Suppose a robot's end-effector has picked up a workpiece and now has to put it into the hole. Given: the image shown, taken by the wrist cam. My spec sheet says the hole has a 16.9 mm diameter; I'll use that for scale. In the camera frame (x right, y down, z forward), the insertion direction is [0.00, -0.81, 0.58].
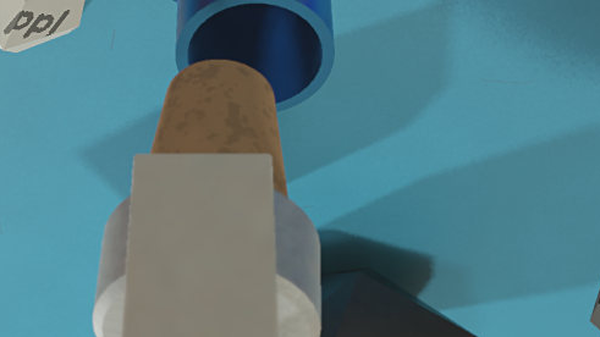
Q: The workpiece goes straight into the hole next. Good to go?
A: No. Tilt the workpiece's rear end 2° right, pivoting on its leading end. Shift the workpiece 4 mm right and 4 mm away from the camera. Then guide it straight in.
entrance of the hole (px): (254, 57)
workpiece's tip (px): (220, 101)
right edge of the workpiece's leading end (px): (274, 102)
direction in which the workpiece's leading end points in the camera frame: [0.04, -0.81, 0.58]
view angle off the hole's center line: 42°
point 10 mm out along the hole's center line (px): (255, 114)
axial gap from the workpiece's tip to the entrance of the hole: 12 mm
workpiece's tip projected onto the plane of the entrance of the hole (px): (220, 29)
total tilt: 2°
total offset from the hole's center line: 6 mm
